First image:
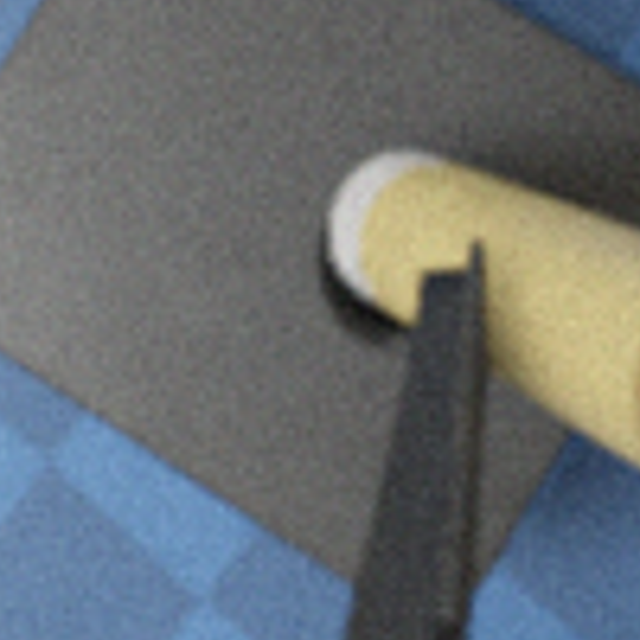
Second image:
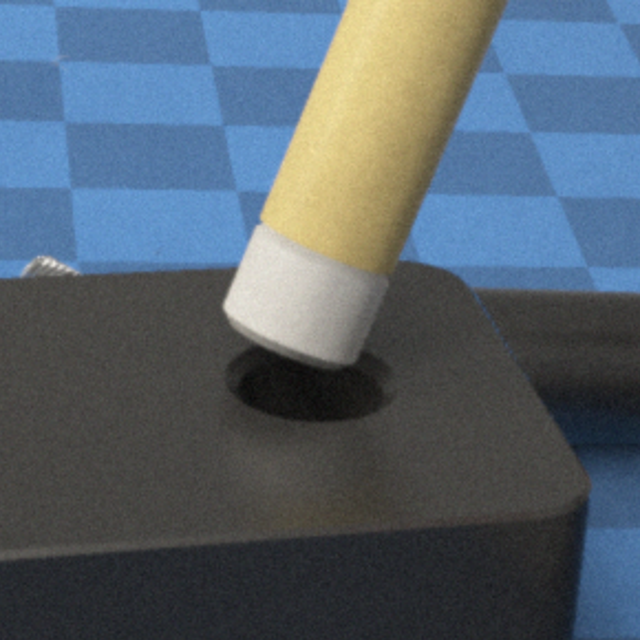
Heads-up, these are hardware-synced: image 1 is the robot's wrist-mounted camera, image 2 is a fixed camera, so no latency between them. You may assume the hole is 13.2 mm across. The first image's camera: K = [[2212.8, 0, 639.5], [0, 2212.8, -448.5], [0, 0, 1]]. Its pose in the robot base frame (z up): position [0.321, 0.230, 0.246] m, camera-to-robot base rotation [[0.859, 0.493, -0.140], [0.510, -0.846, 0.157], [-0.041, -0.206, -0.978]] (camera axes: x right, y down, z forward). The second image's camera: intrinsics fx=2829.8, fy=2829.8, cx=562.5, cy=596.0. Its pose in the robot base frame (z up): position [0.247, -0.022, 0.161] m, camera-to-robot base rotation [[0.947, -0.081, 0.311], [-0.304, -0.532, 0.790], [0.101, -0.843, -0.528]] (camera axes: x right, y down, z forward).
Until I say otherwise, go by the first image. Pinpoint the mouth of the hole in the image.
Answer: [405, 261]
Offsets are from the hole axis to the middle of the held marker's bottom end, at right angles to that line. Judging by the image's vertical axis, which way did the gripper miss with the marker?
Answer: Up
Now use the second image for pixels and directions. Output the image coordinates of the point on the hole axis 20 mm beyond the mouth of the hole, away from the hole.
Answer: [324, 175]
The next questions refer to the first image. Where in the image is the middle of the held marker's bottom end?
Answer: [399, 225]
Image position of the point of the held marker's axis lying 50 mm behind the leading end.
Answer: [604, 325]
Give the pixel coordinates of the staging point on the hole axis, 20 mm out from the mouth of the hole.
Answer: [369, 288]
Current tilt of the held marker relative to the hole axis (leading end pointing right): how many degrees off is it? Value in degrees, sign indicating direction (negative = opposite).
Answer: -25
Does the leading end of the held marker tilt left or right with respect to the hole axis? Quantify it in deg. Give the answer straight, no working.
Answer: Left, 25°
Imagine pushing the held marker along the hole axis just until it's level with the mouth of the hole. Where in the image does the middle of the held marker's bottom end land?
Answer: [403, 222]
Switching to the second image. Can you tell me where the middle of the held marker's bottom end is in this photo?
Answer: [285, 343]
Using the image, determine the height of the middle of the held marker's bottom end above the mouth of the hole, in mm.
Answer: 2 mm
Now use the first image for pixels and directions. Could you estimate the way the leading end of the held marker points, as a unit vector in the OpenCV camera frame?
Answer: [-0.38, 0.14, 0.91]
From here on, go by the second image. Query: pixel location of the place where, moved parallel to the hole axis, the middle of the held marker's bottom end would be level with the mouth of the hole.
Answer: [284, 367]
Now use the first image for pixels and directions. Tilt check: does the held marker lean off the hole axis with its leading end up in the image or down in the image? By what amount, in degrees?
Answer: Up, 3°
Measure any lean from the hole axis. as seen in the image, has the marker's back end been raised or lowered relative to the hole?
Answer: it's been lowered.
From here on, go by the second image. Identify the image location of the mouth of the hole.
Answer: [311, 380]
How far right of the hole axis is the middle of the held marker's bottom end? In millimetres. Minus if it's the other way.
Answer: -3
